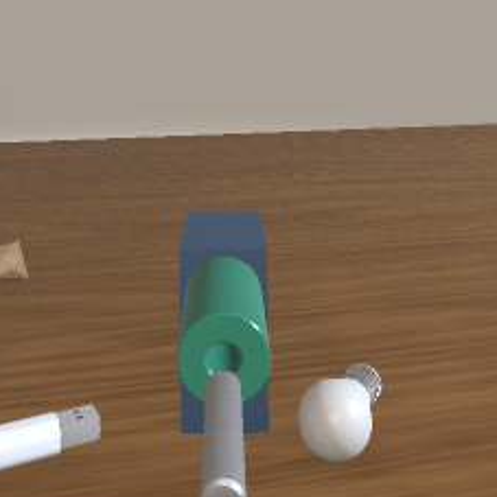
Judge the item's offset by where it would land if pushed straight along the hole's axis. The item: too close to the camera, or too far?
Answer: Too far
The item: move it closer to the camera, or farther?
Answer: Closer
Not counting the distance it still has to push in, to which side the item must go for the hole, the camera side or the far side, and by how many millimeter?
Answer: To the camera side, 1.8 mm.
